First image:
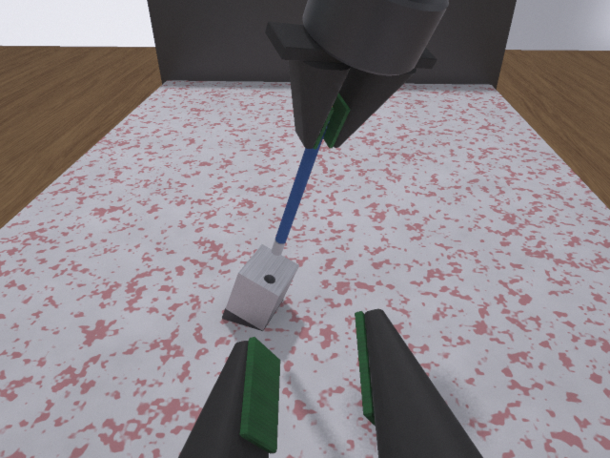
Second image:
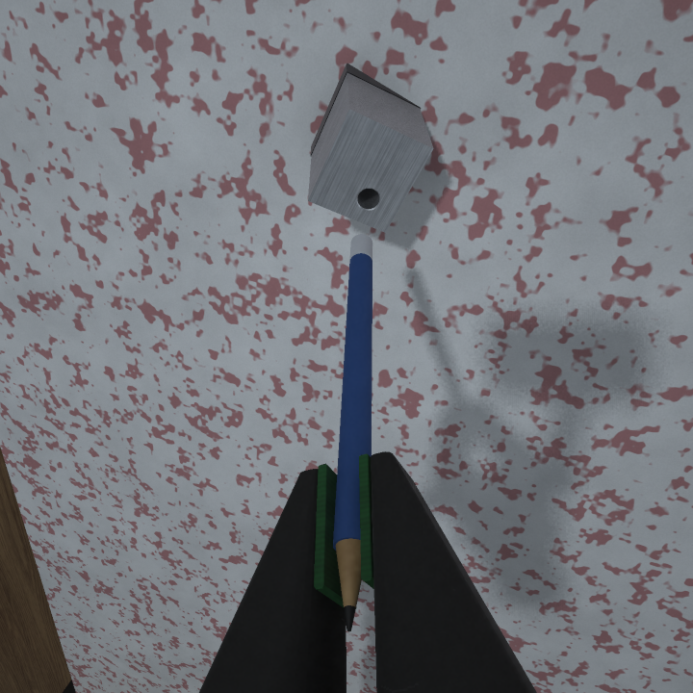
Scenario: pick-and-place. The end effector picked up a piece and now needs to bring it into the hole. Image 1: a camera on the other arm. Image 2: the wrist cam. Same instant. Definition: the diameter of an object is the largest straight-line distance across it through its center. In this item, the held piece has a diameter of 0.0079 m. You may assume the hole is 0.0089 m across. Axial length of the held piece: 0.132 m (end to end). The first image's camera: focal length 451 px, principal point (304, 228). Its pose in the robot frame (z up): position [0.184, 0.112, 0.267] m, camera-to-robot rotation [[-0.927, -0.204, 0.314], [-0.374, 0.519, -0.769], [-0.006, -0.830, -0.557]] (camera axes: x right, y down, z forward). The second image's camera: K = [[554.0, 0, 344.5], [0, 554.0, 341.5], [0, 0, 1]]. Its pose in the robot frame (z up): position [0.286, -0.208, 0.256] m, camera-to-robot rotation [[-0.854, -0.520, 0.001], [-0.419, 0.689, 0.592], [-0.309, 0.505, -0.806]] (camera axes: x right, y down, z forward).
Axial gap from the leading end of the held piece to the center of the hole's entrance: 30.0 mm
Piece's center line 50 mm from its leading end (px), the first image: (294, 200)
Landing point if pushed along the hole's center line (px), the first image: (264, 279)
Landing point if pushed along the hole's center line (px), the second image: (359, 203)
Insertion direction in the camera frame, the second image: [-0.01, -0.66, 0.75]
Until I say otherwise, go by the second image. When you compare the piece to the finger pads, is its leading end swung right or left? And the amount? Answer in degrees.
0°
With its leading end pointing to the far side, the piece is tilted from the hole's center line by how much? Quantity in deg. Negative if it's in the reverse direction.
-1
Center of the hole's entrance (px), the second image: (368, 199)
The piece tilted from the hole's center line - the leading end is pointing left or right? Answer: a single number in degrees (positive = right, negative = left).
3
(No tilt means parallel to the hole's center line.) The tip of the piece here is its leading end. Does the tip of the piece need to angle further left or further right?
Further left
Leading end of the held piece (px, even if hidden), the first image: (276, 252)
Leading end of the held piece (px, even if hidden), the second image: (361, 241)
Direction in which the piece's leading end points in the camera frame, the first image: [-0.27, 0.70, 0.67]
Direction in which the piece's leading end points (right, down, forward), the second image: [0.04, -0.68, 0.73]
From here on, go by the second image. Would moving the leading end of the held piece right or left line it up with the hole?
Right
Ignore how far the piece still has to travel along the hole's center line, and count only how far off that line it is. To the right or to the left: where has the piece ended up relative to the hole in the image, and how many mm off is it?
To the left, 3.9 mm
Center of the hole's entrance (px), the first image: (269, 278)
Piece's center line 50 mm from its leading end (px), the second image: (358, 334)
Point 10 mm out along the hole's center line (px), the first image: (273, 270)
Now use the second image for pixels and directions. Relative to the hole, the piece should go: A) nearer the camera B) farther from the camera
A
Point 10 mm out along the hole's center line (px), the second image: (369, 211)
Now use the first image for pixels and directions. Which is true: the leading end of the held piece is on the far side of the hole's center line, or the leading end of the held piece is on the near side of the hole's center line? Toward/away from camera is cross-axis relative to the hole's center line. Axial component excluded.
Near side
